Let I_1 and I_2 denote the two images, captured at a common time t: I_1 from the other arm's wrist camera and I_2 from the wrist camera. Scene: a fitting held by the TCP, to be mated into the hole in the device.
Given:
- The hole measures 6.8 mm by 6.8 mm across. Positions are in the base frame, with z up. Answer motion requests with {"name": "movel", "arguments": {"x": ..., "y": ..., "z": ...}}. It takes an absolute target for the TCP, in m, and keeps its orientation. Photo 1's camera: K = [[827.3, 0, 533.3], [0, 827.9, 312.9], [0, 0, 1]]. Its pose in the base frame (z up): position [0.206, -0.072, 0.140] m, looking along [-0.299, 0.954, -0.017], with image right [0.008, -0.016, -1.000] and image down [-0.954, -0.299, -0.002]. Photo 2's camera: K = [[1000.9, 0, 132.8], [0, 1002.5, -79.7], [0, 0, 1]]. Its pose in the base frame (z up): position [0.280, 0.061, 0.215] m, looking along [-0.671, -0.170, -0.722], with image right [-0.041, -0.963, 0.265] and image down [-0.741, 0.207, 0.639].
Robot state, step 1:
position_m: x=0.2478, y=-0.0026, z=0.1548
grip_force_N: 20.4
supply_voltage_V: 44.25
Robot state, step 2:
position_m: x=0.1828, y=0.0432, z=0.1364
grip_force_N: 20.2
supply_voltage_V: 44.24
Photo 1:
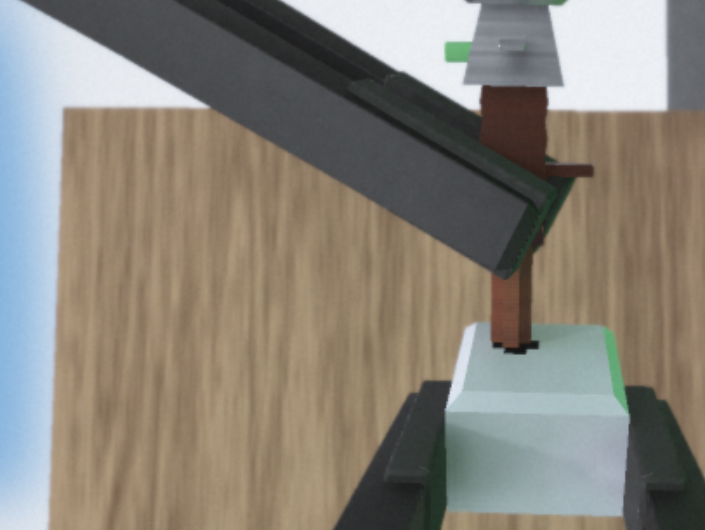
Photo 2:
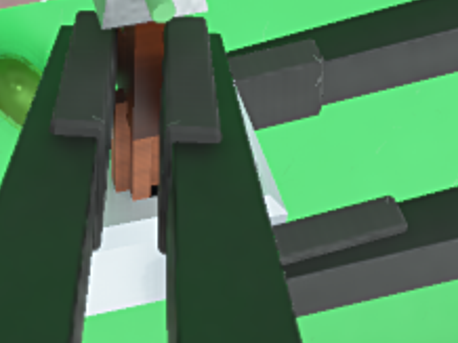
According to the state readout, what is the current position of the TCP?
x=0.1828, y=0.0432, z=0.1364
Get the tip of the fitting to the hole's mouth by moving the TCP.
{"name": "movel", "arguments": {"x": 0.1825, "y": 0.0420, "z": 0.1357}}
